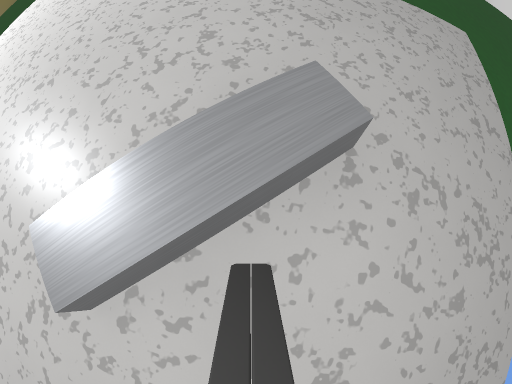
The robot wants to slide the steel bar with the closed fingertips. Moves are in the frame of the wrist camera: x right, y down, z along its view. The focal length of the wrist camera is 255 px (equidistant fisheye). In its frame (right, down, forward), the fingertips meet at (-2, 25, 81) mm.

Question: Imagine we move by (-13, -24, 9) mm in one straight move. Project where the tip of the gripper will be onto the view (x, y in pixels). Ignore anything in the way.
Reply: (213, 192)

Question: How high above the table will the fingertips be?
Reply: 18 mm

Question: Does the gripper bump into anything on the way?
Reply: Yes.

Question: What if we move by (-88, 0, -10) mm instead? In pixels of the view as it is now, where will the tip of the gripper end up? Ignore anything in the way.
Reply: (30, 253)

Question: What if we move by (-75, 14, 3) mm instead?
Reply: (75, 282)

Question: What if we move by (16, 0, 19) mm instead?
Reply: (290, 253)
